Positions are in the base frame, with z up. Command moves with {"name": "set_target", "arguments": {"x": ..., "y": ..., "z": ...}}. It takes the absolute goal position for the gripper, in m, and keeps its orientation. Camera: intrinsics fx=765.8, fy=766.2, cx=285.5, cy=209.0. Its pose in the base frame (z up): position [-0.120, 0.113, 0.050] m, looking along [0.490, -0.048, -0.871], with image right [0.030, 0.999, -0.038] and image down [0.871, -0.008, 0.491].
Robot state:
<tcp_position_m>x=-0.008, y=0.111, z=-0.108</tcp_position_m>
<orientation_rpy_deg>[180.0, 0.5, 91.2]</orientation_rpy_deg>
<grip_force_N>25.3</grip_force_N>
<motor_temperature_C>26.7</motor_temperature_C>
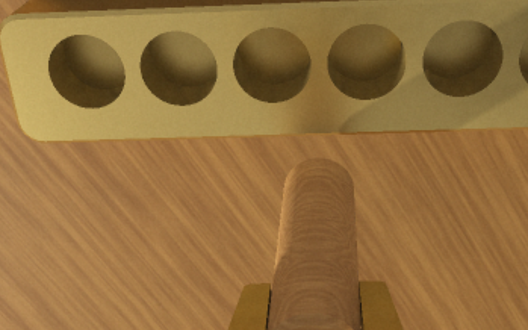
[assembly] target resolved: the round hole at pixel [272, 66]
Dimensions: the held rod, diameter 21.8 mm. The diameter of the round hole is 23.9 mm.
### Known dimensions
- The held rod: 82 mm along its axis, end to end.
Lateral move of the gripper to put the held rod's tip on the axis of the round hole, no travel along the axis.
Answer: {"name": "set_target", "arguments": {"x": -0.044, "y": 0.097, "z": -0.108}}
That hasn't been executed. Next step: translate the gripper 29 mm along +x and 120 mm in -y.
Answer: {"name": "set_target", "arguments": {"x": 0.021, "y": -0.009, "z": -0.108}}
